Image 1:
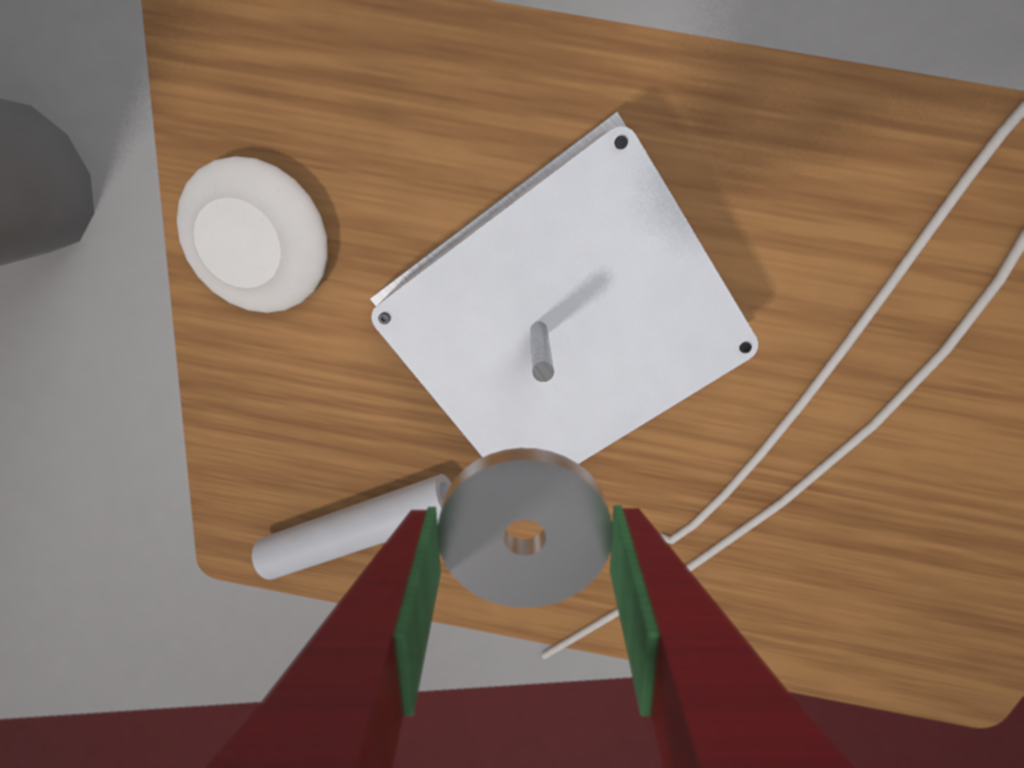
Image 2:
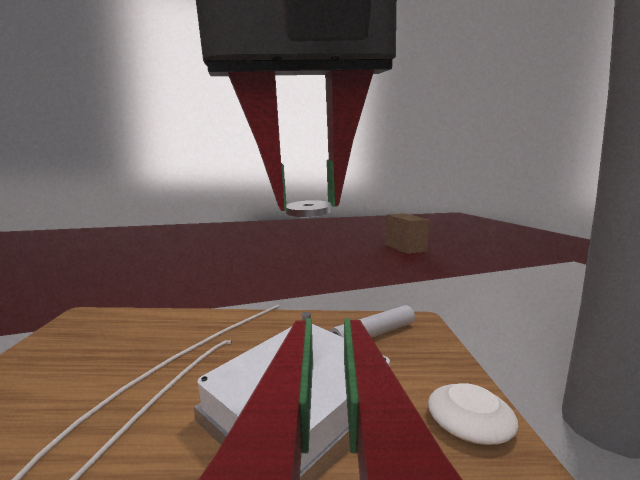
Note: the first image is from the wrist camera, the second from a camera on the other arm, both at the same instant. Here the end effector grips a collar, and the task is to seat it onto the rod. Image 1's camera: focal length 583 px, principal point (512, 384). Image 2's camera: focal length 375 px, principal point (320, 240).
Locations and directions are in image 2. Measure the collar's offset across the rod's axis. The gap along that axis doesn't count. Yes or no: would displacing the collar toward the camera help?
Yes
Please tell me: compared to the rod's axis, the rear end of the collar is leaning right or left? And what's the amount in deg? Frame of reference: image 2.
0.0°
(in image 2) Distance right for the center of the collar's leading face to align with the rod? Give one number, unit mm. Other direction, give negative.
-5.9
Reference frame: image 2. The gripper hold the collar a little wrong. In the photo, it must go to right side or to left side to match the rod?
Left side
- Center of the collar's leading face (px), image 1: (524, 522)
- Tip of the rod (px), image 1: (543, 371)
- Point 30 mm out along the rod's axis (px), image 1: (547, 410)
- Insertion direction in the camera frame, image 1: [0.01, -0.36, 0.93]
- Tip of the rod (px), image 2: (306, 314)
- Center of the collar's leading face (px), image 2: (308, 211)
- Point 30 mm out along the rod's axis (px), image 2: (304, 276)
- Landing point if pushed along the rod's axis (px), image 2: (313, 311)
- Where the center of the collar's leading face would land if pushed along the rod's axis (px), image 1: (523, 378)
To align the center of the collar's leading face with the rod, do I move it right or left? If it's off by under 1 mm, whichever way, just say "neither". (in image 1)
Right
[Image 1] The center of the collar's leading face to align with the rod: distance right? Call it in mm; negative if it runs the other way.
+6.4
